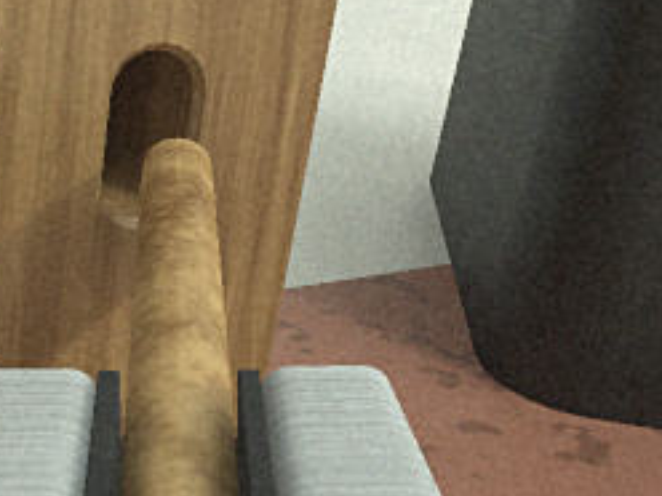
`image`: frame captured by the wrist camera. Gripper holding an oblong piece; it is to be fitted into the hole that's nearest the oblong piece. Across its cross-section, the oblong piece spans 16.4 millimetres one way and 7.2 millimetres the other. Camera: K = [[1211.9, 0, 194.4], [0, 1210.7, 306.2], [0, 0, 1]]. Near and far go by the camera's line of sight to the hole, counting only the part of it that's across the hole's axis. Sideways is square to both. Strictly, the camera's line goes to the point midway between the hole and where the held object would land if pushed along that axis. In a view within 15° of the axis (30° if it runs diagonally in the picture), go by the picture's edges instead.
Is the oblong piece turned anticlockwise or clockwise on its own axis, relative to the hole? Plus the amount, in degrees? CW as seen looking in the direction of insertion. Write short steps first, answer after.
Across its tip, its midline runs from (142, 214) to (212, 213)
Matched to the hole, that would run from (142, 209) to (211, 217)
So it's rolled about 8° anticlockwise
Answer: 8 deg anticlockwise

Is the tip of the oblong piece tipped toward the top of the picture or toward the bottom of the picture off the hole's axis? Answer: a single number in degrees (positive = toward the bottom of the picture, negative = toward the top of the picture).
-15

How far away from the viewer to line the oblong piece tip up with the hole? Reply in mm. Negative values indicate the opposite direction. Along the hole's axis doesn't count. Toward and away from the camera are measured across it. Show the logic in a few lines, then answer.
Tip at (177, 213), hole at (150, 139)
Gap along the axis ≈ 6.0 mm
Pushed straight in, it lands at (153, 191)
Its miss has a component of 36.6 px away from the viewer
Scale that way ≈ 7.92 px/mm
Offset = 36.6 / 7.92 = 4.6 mm
Answer: -4.6

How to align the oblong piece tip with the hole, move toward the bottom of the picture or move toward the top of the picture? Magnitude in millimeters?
4.0 mm up

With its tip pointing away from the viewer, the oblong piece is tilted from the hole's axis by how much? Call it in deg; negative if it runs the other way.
20

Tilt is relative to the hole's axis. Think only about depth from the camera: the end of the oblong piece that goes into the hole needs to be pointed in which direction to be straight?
Toward the camera
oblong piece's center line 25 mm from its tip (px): (178, 321)
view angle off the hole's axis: 32 deg
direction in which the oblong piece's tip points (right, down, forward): [-0.02, -0.44, 0.90]
